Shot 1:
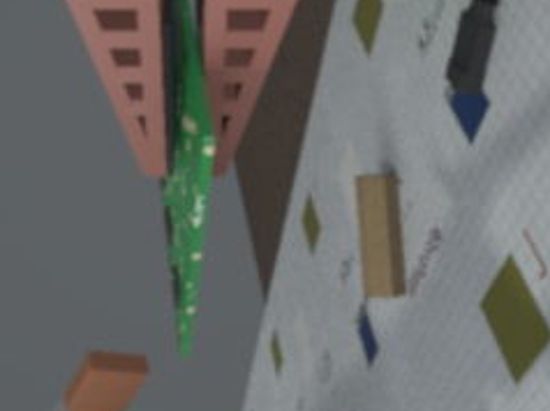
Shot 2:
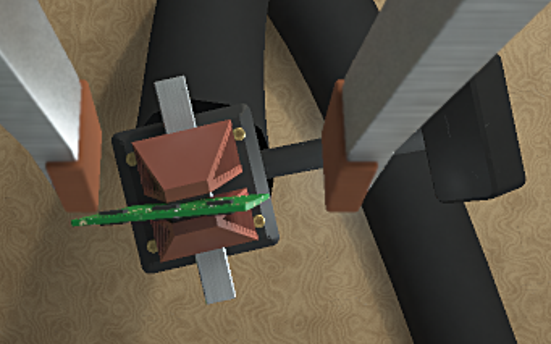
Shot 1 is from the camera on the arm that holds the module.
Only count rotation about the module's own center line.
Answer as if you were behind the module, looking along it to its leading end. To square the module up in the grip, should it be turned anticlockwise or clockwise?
Clockwise
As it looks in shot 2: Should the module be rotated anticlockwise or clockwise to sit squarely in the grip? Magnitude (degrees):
7 degrees anticlockwise
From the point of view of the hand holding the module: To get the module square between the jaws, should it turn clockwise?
Yes
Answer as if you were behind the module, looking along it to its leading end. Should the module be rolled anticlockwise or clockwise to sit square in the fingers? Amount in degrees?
7 degrees clockwise
